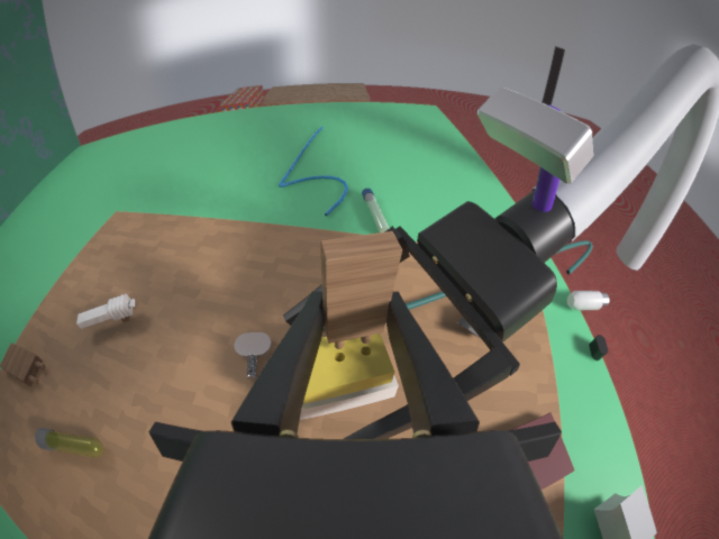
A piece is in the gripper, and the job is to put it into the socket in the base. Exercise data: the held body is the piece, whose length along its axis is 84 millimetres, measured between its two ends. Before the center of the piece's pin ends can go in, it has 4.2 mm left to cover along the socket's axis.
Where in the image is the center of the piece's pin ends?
[352, 342]

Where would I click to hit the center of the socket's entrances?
[352, 354]

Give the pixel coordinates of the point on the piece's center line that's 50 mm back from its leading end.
[356, 294]

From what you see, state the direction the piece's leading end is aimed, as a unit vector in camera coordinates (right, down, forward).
[-0.05, 0.66, 0.75]

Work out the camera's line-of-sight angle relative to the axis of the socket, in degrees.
28.2°

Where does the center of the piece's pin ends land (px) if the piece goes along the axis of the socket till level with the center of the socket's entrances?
[352, 345]

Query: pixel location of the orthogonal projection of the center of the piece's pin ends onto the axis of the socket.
[352, 350]

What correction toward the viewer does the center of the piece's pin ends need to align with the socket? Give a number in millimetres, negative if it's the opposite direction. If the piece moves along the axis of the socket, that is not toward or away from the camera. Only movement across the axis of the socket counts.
+5.9

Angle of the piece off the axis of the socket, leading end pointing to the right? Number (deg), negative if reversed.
-2.1

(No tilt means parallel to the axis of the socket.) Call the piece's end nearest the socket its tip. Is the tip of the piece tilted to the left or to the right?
The tip is tilted to the left.

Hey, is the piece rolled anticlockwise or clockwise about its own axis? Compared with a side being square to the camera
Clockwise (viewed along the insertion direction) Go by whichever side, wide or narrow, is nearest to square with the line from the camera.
Anticlockwise

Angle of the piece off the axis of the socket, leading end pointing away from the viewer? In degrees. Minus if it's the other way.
+0.7

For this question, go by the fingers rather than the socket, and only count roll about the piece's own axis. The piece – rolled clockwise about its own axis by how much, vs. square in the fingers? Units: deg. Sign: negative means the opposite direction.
-14.9
